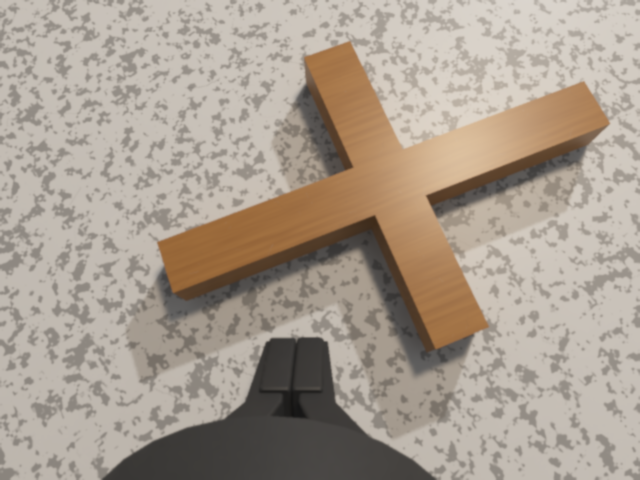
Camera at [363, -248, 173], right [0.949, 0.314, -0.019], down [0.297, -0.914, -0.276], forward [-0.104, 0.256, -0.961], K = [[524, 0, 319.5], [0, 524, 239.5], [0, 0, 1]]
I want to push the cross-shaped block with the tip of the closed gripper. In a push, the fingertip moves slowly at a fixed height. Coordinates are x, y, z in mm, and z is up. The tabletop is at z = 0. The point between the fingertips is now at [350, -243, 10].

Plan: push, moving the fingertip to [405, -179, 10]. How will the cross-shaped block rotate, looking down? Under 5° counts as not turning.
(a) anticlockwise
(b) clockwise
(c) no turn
a

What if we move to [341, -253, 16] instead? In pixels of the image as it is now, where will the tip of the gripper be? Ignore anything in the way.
[256, 380]

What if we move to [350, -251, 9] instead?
[288, 387]
